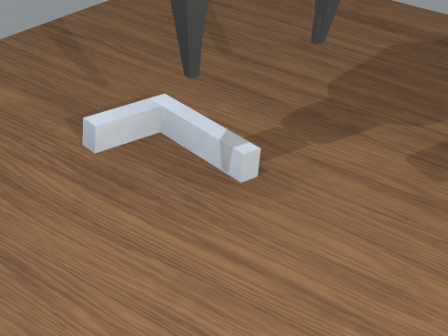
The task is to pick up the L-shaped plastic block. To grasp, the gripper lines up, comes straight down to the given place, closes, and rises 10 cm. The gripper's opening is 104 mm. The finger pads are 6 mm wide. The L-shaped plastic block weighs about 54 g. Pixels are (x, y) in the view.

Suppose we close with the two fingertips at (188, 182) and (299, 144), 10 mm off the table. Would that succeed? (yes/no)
yes
